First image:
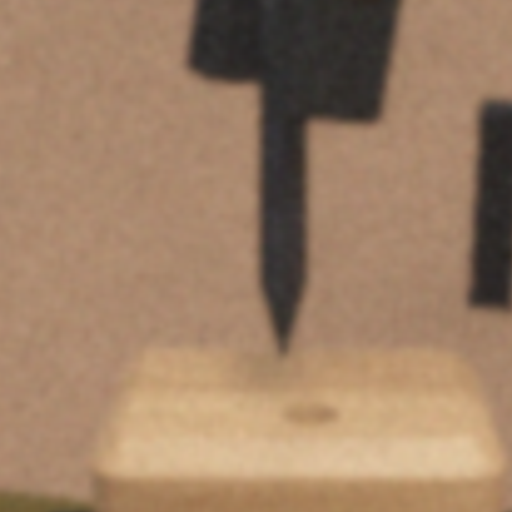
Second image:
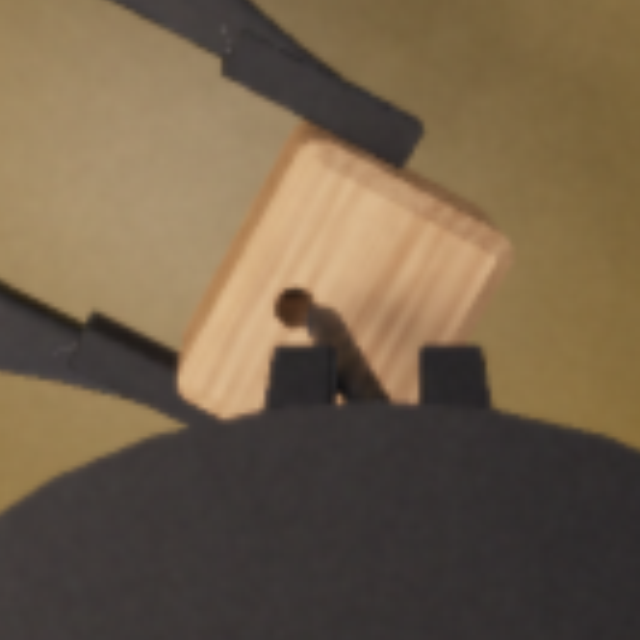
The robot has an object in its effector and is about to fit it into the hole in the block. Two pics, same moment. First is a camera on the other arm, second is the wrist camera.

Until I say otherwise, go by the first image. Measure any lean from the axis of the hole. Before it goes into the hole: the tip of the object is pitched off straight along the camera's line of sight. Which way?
Toward the lens

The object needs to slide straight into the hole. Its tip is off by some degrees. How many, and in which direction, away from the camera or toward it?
8 degrees, toward the camera.

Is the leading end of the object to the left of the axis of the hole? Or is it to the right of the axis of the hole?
Left

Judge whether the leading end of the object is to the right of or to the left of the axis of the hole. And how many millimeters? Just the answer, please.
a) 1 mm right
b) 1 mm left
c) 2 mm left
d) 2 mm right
c

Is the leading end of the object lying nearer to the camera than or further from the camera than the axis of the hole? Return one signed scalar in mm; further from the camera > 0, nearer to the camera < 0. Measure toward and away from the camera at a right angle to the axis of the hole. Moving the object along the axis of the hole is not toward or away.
+1

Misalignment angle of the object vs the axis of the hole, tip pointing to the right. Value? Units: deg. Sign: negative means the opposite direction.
0
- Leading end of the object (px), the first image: (283, 355)
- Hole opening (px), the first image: (309, 414)
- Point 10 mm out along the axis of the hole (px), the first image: (310, 303)
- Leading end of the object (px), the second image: (313, 305)
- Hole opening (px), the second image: (295, 308)
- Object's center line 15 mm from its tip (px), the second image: (339, 352)
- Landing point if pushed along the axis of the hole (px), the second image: (310, 294)
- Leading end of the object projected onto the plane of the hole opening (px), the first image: (283, 411)
